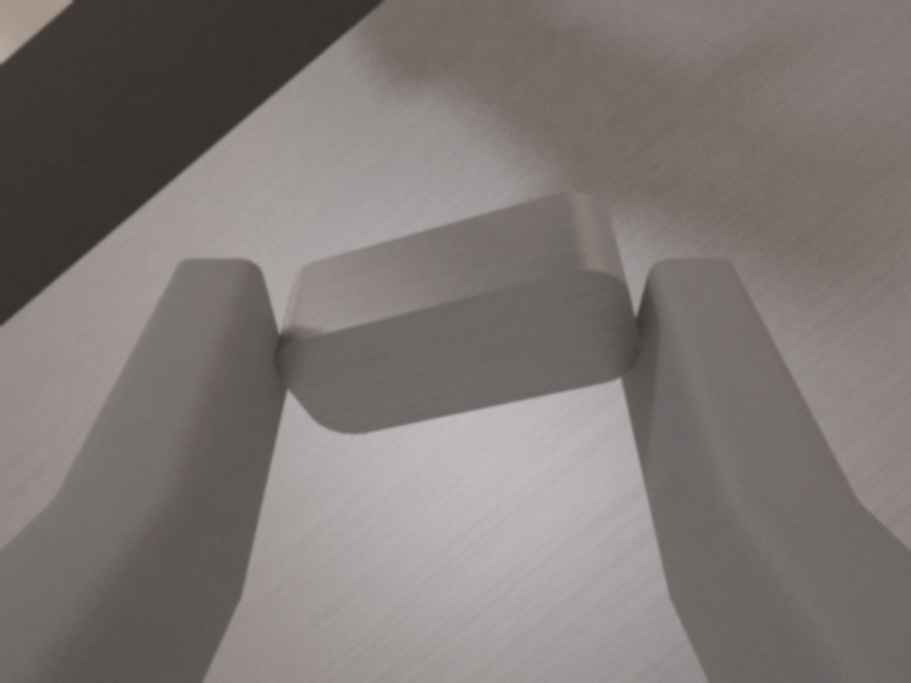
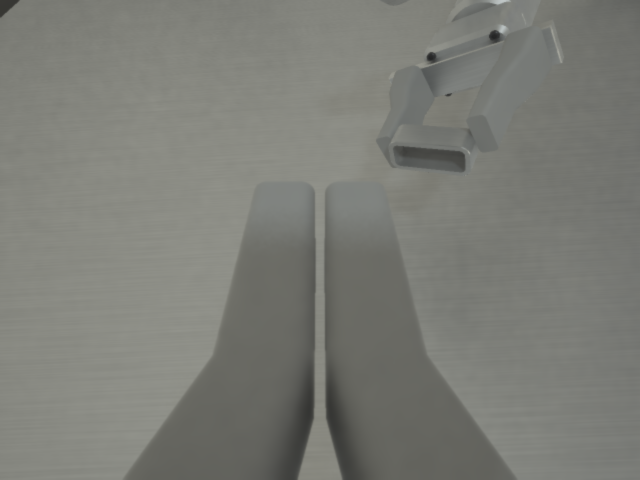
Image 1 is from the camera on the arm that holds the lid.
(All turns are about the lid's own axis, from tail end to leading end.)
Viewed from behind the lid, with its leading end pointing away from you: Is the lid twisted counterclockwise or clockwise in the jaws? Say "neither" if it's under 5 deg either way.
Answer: counterclockwise
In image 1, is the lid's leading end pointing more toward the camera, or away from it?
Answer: away
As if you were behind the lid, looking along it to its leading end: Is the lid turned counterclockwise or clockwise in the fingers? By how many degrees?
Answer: 19 deg counterclockwise
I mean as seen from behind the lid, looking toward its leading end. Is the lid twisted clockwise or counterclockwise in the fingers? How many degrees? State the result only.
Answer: 19 deg counterclockwise
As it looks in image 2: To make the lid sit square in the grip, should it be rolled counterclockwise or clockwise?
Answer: counterclockwise
